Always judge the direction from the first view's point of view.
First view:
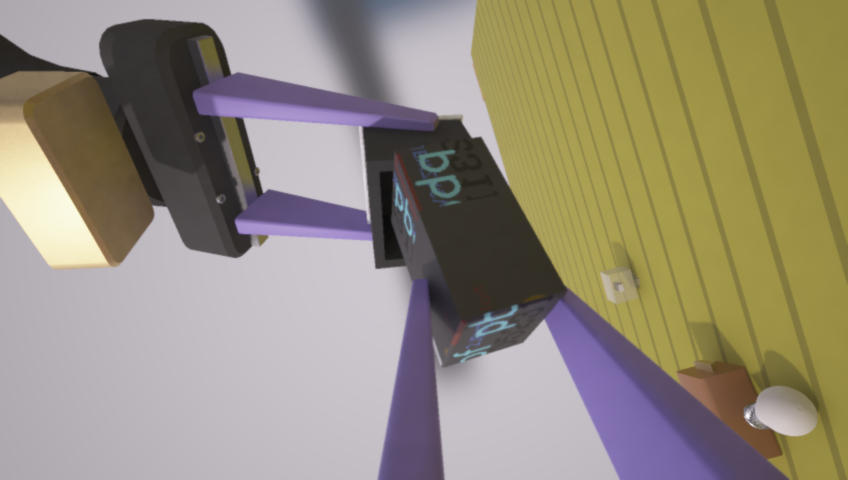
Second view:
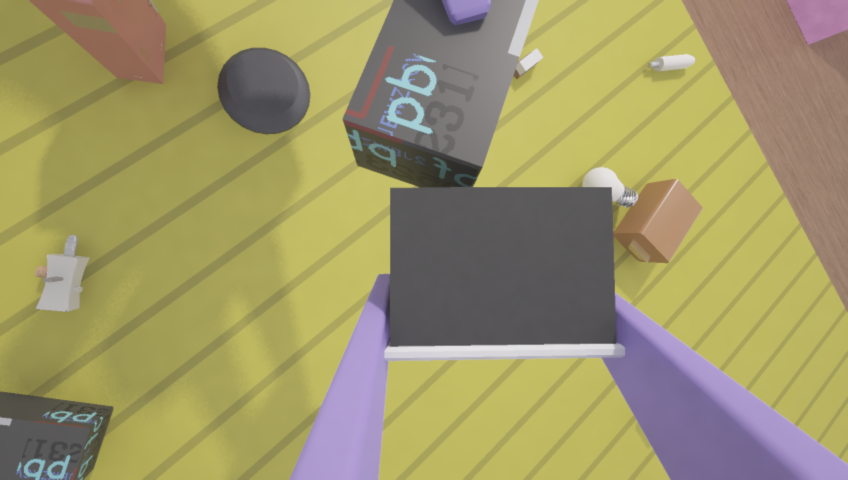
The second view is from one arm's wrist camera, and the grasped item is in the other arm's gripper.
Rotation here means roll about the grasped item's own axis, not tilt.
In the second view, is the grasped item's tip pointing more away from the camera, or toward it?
toward
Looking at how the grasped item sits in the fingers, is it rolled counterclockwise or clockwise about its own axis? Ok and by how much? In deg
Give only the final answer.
clockwise, 6 degrees
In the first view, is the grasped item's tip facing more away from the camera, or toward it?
away
